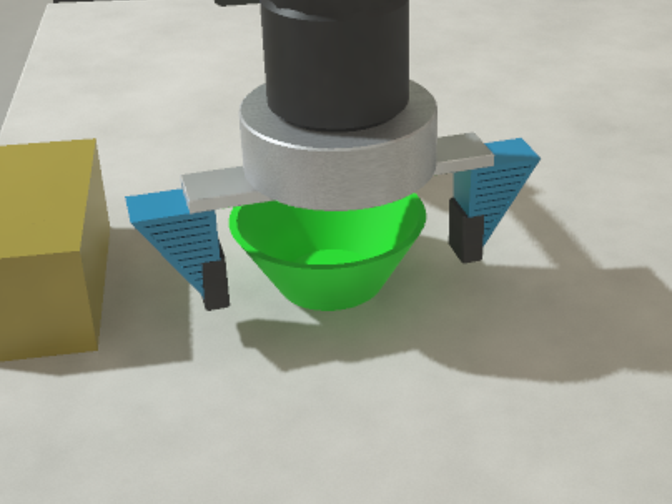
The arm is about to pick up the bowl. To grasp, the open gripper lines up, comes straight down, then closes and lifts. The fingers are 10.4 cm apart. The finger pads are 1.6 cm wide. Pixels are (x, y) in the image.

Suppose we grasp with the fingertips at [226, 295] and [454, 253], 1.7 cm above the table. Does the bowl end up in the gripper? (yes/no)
yes
